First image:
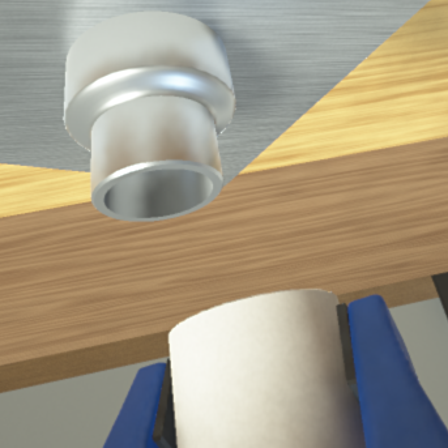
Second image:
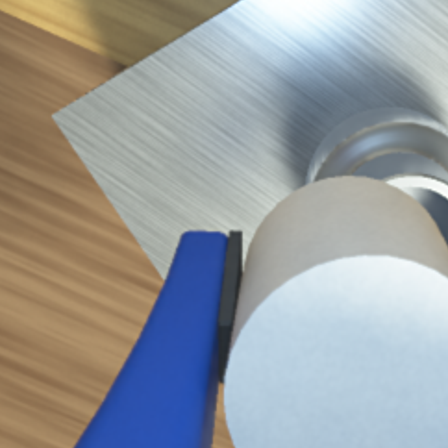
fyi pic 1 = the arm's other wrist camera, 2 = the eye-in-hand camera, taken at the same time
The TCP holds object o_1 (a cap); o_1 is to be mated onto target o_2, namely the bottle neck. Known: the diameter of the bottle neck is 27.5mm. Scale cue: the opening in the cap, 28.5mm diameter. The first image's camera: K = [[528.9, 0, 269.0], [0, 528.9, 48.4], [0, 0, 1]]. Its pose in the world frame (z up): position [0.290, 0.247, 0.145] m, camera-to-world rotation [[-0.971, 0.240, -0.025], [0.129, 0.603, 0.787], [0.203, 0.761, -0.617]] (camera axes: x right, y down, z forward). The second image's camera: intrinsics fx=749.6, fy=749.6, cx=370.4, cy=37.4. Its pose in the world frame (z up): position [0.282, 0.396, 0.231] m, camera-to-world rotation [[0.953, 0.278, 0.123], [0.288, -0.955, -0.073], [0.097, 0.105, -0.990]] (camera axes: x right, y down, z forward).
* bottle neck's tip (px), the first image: (159, 195)
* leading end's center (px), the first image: (255, 317)
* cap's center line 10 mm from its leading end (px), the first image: (265, 380)
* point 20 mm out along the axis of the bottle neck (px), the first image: (167, 294)
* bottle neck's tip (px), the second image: (410, 244)
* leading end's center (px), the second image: (347, 275)
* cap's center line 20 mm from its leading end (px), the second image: (357, 342)
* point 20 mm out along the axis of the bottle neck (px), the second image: (429, 290)
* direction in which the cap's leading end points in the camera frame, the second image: [-0.10, -0.11, 0.99]
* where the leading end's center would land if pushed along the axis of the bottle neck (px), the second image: (337, 214)
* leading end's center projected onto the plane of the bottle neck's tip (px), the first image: (231, 181)

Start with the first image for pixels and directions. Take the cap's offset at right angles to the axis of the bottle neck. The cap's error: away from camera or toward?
Toward the camera.

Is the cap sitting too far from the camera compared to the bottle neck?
No

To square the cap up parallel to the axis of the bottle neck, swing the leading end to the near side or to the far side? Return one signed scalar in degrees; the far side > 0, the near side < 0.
0

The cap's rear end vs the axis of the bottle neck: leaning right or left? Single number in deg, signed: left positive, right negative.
0

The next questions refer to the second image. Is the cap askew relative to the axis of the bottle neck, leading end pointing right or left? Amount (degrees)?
0°
